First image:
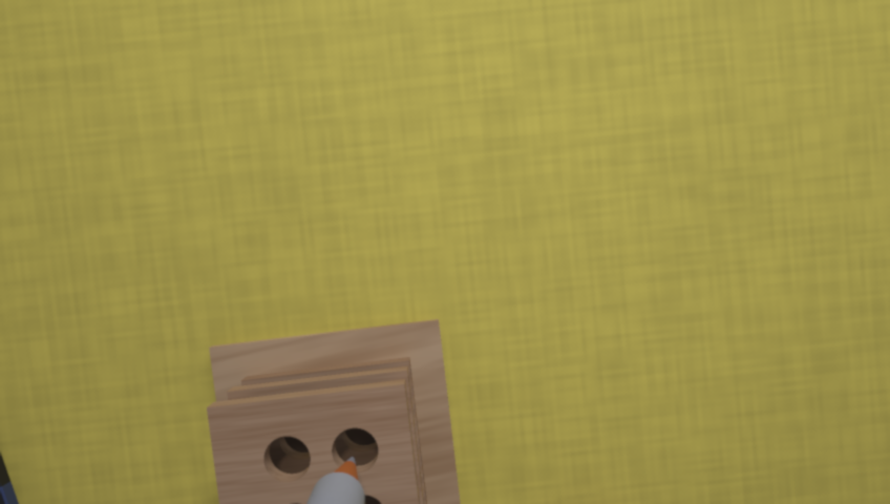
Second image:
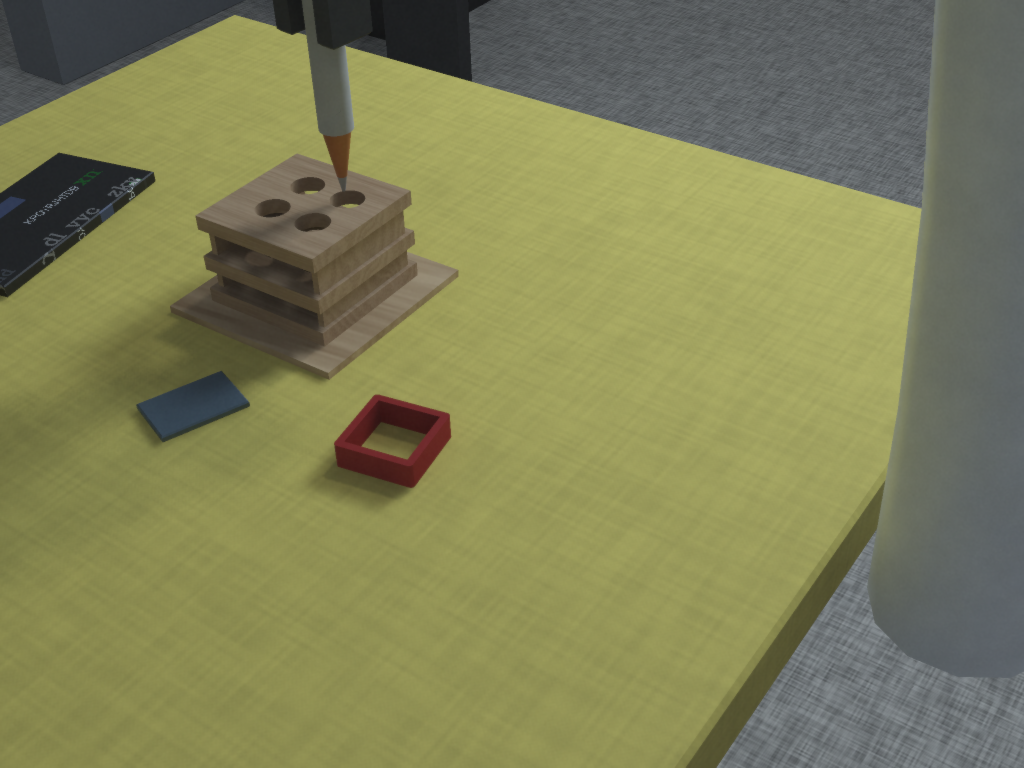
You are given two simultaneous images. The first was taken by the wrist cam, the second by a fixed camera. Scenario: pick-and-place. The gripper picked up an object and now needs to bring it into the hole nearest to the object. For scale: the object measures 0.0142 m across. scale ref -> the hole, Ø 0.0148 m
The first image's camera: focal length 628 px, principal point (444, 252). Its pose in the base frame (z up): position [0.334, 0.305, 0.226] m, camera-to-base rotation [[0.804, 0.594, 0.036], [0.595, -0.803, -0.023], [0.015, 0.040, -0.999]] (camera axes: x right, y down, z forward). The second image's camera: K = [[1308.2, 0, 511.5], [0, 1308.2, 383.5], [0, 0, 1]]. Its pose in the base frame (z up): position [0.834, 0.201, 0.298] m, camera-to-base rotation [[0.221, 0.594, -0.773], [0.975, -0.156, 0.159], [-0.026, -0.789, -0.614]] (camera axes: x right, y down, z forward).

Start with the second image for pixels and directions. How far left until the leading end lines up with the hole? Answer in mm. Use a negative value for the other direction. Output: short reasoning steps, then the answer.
Leading end at (343, 190), hole at (347, 199)
Gap along the axis ≈ 4.3 mm
Pushed straight in, it lands at (344, 199)
Its miss has a component of 2.5 px left
Scale that way ≈ 2.43 px/mm
Offset = 2.5 / 2.43 = 1.0 mm
So: -1.0

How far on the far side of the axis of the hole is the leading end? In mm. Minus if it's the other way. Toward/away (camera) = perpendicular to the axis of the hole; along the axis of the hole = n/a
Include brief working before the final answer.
The second image: leading end at (343, 190), hole at (347, 199)
The first image: leading end at (352, 459), hole at (355, 450)
Let g be the gap along the axis, d the offset away from the second image's camera, and s the offset to the right in the second image
s ≈ -1.0 mm
In the second image it looks 3.6 mm out along the axis: 0.87 g + 0.49 d = 3.6
In the first image it looks 0.0 mm across the axis (right is positive): -0.94 d + 0.35 s = 0.0
Solving: g = 4.3 mm, d = -0.4 mm
So: -0.4
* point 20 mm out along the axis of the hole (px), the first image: (346, 475)
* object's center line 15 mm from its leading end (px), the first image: (345, 478)
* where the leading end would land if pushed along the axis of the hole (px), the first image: (354, 454)

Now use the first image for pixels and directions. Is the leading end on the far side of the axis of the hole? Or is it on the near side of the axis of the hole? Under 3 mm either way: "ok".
ok

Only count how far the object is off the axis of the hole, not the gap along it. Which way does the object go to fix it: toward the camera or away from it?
Toward the camera, 1.1 mm.
